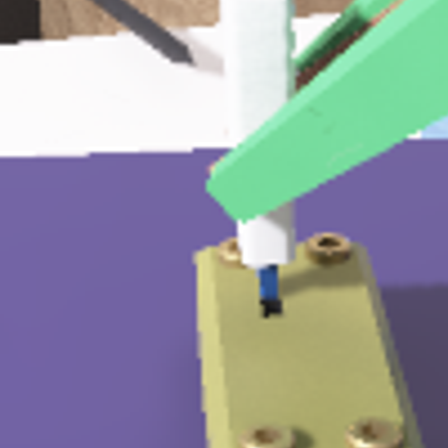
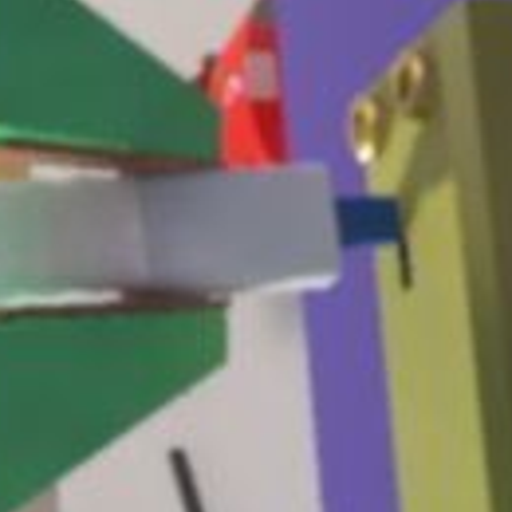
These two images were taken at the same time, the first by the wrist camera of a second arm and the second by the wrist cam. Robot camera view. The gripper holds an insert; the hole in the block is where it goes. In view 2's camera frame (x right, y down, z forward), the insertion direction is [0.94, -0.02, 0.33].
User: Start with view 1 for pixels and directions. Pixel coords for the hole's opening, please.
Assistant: (271, 307)
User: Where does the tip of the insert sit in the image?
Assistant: (268, 290)
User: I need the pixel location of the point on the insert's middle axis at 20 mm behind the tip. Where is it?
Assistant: (262, 143)
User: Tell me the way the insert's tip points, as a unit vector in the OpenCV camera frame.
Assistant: [0.06, 0.87, 0.48]
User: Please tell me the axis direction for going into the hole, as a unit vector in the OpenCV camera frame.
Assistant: [0.03, 0.90, 0.44]
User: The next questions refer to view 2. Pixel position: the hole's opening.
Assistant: (404, 262)
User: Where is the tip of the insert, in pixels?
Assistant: (396, 219)
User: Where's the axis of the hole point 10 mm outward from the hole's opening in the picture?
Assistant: (290, 264)
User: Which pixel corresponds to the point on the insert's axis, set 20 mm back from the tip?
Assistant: (162, 236)
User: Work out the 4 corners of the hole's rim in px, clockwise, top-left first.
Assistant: (396, 240), (407, 232), (412, 286), (402, 292)
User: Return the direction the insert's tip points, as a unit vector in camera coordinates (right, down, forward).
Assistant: [0.95, -0.08, 0.32]
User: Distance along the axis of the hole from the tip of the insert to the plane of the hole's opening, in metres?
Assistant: 0.000 m
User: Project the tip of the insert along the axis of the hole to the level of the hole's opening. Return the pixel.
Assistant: (399, 219)
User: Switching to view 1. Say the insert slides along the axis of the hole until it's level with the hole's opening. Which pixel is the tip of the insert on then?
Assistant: (268, 292)
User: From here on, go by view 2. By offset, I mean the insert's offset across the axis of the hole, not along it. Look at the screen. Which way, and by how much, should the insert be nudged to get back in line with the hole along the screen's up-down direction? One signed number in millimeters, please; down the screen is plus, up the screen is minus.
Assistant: +4 mm
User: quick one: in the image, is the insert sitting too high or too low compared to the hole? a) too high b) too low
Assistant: a
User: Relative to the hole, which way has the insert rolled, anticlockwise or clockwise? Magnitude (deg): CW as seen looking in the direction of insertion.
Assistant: Unclear from this view: somewhere between 7 degrees clockwise and 25 degrees anticlockwise. A closer look or another angle would help.
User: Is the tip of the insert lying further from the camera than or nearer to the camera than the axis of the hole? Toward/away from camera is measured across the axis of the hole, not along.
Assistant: further
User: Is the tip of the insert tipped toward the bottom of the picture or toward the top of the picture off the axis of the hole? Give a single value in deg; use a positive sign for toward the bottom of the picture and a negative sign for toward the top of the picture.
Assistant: -3
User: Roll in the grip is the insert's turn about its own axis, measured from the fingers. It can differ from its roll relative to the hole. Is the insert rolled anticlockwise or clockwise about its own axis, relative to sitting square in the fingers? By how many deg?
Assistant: Can't tell exactly from this view: probably between 4 degrees anticlockwise and 36 degrees anticlockwise. I'd look again from closer, or from another side.
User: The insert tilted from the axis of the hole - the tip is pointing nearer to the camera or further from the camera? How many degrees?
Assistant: 1 degree nearer
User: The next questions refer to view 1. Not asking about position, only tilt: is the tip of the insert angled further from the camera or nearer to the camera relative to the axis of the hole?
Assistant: further
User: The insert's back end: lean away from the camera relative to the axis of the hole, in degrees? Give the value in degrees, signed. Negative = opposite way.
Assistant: -3
